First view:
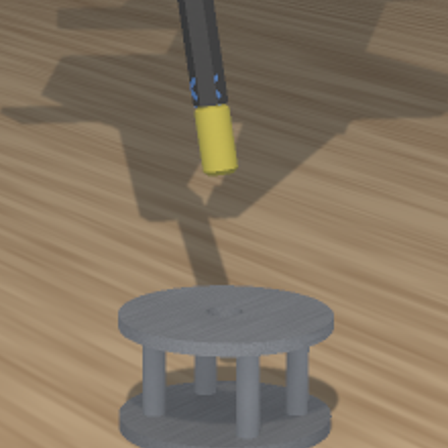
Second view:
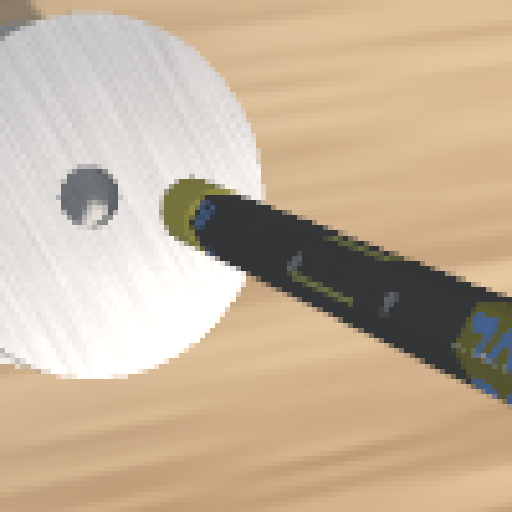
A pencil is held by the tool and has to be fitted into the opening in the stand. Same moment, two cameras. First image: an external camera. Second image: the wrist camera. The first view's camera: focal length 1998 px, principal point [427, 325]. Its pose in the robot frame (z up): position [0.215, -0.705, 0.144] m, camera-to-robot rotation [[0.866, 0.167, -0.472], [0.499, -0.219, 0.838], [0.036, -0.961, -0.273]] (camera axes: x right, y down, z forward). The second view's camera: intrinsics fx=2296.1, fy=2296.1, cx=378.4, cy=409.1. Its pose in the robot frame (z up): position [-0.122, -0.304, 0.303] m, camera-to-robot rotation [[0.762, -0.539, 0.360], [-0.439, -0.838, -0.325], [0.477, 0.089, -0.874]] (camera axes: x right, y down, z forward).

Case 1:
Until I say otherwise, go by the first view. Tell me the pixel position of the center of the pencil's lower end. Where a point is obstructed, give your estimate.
[221, 174]

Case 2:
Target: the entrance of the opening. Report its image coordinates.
[224, 311]

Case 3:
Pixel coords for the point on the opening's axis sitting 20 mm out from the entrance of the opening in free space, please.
[225, 222]

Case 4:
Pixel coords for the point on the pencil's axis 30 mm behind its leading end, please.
[200, 33]

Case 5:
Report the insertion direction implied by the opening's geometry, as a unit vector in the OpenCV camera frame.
[-0.04, 0.96, 0.27]

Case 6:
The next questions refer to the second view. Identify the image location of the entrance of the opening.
[89, 196]

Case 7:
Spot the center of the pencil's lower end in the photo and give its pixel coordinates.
[189, 209]

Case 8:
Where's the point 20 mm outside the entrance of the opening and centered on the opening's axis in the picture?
[150, 198]

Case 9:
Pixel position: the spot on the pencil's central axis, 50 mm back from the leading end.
[313, 263]

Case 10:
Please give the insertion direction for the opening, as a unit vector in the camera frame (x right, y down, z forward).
[-0.48, -0.09, 0.87]

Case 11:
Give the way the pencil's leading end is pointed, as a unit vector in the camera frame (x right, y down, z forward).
[-0.31, -0.19, 0.93]

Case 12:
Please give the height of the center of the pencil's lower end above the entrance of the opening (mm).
30.7 mm

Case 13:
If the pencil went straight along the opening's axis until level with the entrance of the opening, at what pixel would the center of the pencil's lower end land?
[92, 206]

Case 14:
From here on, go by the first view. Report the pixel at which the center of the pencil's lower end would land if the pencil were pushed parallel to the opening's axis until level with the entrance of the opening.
[220, 312]

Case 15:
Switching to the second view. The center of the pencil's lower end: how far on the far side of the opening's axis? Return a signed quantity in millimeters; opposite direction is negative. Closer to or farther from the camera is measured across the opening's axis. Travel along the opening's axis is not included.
0.4

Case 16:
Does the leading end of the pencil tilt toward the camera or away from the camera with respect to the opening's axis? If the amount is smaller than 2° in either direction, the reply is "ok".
away

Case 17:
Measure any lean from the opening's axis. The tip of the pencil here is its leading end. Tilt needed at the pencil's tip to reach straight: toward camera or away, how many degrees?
Toward, 10°

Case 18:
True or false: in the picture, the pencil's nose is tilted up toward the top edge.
True

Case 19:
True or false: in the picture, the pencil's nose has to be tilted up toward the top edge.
False
